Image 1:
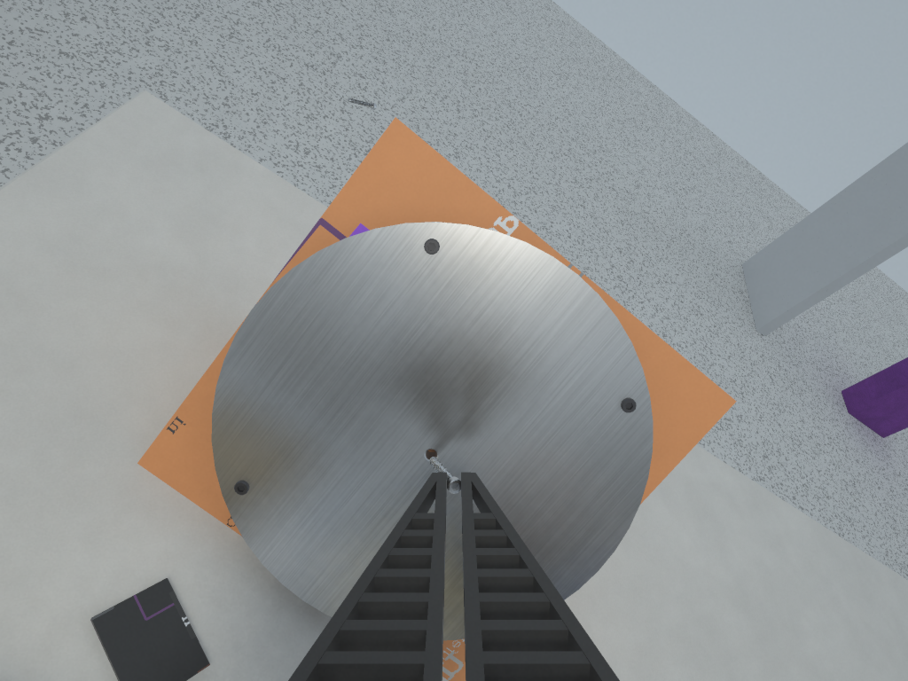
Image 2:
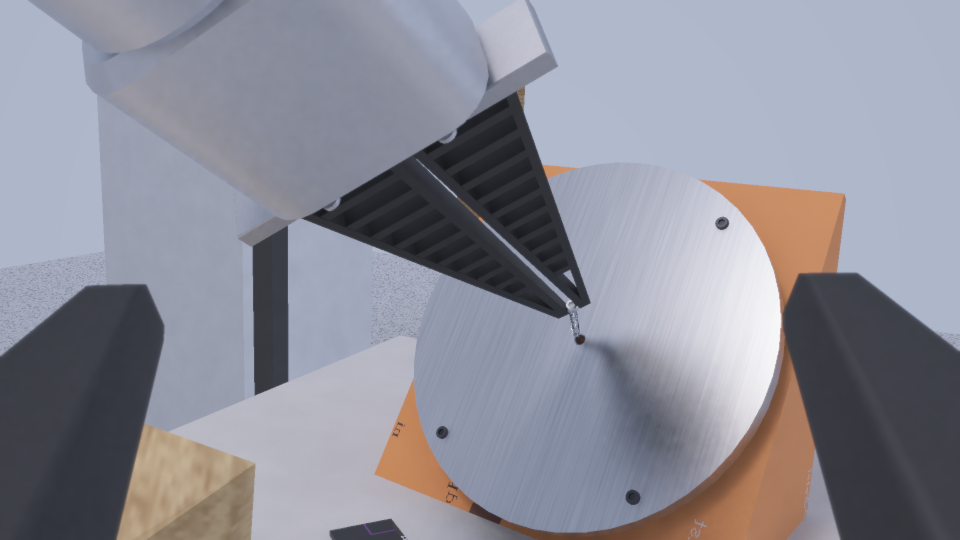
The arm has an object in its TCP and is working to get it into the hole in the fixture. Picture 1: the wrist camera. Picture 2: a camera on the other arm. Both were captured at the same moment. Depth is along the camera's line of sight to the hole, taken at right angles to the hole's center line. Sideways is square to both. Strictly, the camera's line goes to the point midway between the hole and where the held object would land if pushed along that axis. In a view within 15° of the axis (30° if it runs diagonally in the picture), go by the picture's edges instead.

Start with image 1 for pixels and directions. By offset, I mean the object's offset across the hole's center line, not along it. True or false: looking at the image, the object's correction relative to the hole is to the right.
False
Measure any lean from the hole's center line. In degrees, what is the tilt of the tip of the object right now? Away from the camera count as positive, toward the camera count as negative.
+2°
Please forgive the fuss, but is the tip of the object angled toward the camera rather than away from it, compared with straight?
No
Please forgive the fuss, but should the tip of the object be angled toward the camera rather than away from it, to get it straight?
Yes
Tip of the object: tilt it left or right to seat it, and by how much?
Right by 20°
